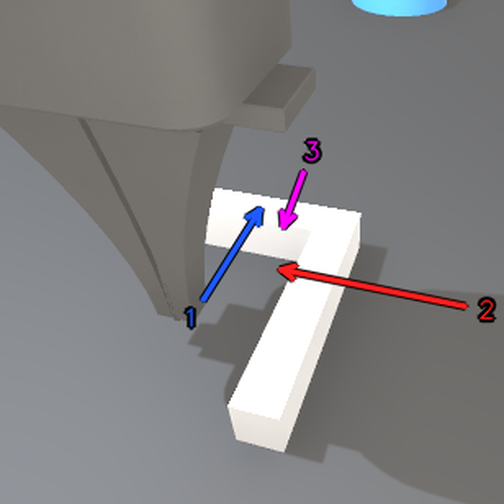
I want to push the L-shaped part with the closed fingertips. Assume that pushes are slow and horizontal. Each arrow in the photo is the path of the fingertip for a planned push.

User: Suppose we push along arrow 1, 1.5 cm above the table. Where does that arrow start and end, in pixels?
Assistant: From (203, 299) to (259, 209)

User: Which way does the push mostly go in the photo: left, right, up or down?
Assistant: up

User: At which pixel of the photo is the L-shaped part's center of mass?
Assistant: (275, 268)

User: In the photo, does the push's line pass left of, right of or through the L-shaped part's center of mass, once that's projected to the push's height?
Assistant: Left of it

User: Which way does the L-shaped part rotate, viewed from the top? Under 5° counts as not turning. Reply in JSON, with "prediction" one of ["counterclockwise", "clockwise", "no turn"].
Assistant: {"prediction": "clockwise"}
